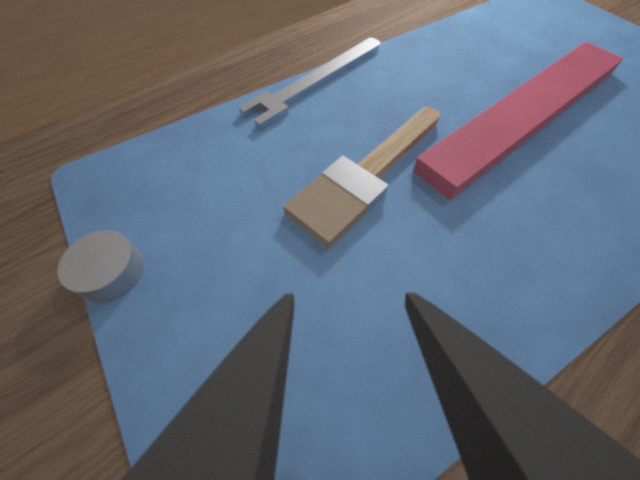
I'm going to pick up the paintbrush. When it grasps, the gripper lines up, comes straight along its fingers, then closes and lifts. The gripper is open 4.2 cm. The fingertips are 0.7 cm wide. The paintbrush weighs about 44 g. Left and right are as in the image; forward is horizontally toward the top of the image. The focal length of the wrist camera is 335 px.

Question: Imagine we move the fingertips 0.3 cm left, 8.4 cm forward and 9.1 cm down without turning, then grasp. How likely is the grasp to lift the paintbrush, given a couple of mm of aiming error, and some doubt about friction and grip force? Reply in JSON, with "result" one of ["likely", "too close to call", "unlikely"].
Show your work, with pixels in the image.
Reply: Open fingertips: [303, 237] and [360, 236]
Their height above the table: 0.9 cm
Way in: clear.
The fingers overlap it by 0.6 cm from their tips.
They only catch its edge, so the first finger pushes it aside.
Answer: {"result": "unlikely"}
